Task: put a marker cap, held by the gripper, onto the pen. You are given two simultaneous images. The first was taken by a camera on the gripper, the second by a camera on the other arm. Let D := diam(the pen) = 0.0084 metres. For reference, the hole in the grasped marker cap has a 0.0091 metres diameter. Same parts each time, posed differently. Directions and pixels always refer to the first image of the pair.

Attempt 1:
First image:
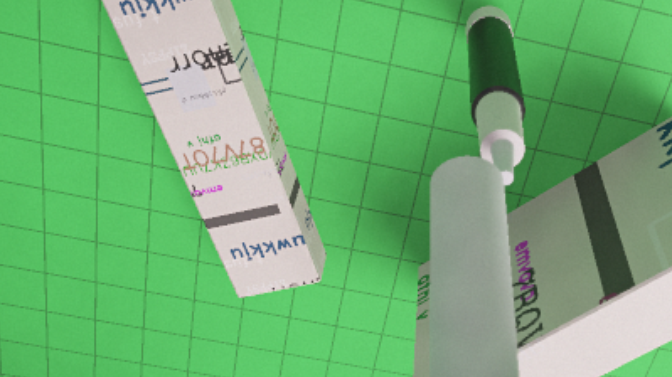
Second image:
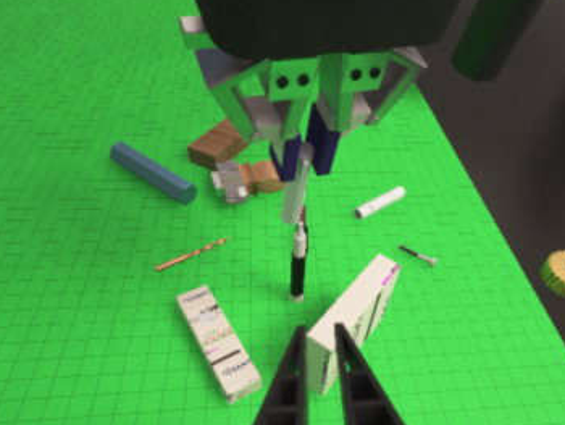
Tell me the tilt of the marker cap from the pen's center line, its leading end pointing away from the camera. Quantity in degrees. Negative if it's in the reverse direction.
-13

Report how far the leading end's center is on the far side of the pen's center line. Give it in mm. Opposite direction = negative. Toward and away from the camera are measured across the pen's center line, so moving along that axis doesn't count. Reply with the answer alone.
-2.1
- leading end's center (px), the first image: [467, 183]
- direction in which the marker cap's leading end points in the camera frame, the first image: [-0.02, -0.73, 0.68]

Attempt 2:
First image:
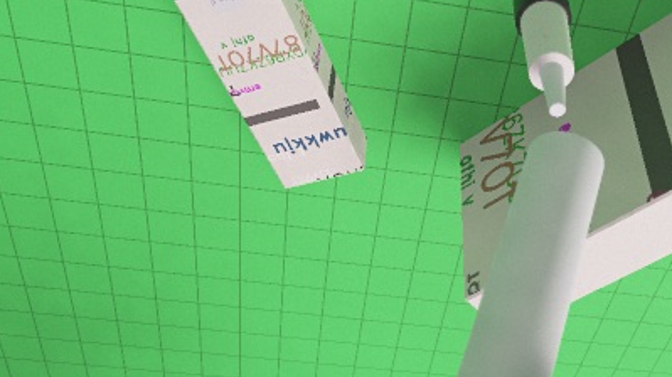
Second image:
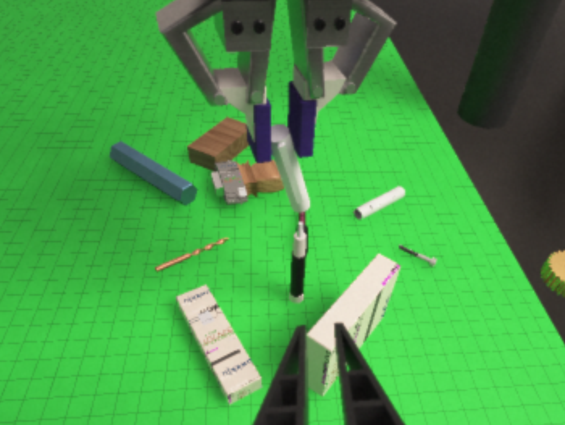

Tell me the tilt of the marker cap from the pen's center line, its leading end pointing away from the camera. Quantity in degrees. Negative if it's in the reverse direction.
-5

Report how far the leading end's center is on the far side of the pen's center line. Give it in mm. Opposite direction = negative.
-1.3
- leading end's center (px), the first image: [566, 157]
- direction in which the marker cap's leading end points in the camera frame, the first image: [0.27, -0.80, 0.54]

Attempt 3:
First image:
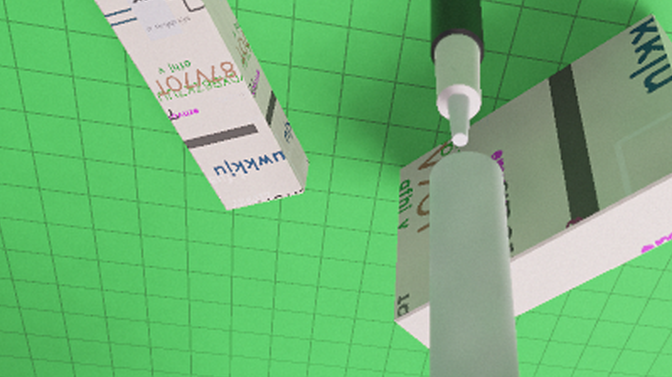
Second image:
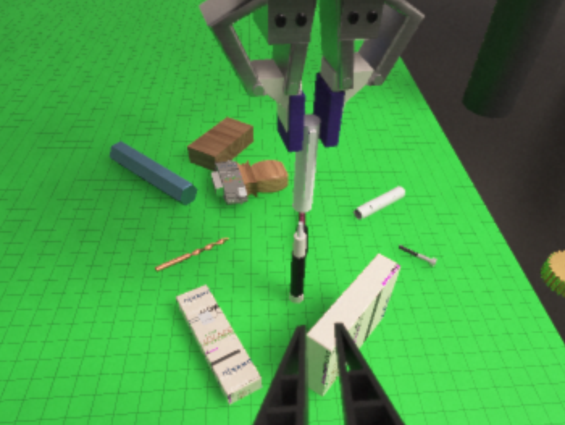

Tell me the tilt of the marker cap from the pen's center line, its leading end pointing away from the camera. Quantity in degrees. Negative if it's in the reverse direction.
-3

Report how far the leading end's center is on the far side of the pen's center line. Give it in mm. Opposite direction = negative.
-1.6
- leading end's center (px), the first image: [466, 178]
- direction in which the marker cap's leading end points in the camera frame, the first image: [-0.03, -0.75, 0.66]

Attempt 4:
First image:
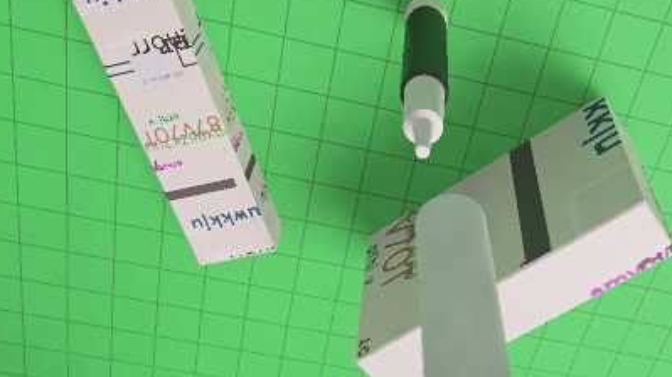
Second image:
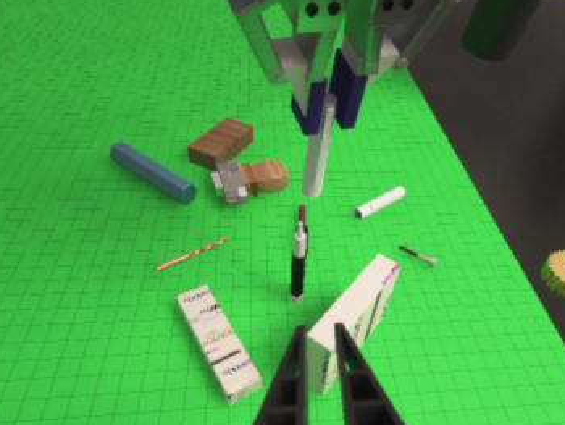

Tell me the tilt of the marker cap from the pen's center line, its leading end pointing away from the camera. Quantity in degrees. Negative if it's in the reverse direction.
-2

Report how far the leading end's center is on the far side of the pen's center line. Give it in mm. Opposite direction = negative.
0.6
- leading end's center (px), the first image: [450, 222]
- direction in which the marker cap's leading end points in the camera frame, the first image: [-0.08, -0.61, 0.79]
